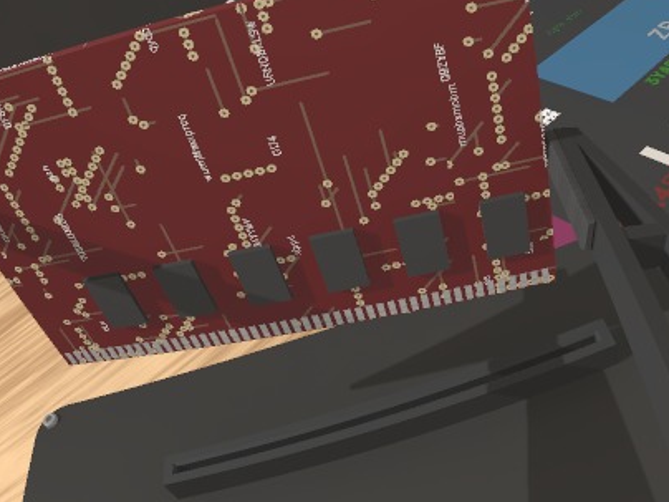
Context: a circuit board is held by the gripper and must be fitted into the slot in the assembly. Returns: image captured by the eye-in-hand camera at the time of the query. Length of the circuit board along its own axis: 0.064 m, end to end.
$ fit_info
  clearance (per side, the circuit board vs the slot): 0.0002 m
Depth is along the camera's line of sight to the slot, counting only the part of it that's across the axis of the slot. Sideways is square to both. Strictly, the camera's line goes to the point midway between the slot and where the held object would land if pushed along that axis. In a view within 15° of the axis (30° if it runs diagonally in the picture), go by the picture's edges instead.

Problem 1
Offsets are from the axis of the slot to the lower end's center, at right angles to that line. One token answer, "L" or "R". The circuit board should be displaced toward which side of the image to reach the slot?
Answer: R
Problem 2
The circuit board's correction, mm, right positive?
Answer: 5.7 mm
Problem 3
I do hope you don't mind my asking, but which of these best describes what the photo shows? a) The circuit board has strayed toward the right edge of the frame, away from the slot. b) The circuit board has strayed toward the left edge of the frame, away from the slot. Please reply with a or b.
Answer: b
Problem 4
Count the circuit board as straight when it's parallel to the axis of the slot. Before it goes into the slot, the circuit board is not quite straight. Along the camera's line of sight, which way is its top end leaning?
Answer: Toward the camera
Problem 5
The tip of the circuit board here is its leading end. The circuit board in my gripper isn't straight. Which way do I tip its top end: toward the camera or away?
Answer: Away from the camera.
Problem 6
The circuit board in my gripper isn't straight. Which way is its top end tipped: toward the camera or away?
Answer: Toward the camera.
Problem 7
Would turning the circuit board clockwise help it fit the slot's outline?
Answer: No.
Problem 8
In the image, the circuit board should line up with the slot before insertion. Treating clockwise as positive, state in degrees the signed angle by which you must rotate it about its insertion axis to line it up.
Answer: -6°
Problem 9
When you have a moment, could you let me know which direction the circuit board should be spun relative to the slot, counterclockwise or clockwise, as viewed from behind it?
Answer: Counterclockwise
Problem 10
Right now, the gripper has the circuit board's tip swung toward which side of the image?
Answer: Left
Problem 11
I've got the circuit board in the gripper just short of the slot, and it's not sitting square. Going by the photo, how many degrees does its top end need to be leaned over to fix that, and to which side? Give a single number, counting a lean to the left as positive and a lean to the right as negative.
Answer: 5°
